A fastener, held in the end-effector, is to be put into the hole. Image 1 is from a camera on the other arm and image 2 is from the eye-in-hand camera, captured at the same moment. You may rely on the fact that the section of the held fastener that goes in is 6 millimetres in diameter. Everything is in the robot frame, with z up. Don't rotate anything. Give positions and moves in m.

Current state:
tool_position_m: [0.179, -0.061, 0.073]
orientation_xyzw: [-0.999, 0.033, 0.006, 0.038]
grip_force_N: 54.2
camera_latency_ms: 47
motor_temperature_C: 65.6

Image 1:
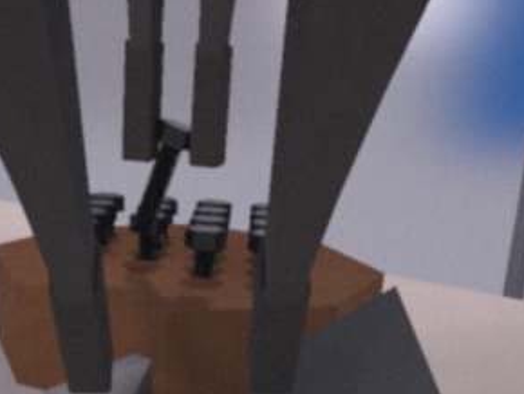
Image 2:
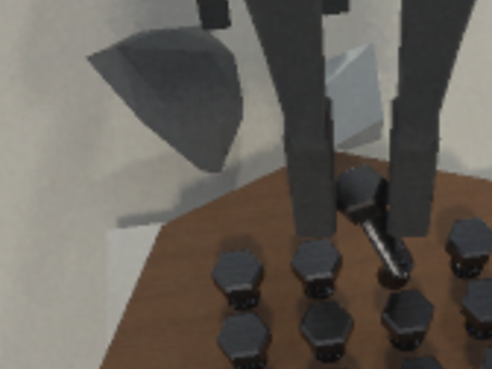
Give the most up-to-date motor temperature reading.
65.6 C
